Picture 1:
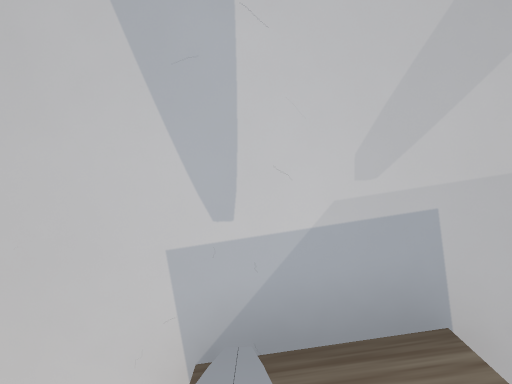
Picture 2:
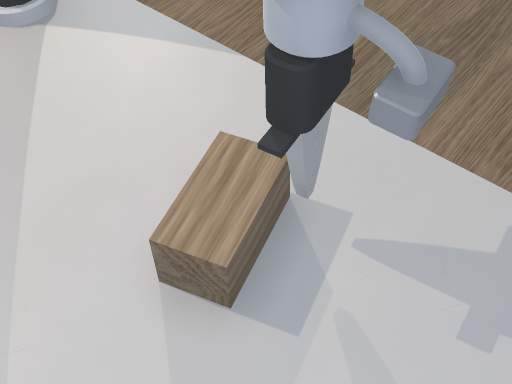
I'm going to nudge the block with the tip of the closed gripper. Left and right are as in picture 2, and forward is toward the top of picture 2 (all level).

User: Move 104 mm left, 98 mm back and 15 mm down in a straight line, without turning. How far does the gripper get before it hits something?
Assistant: About 43 mm
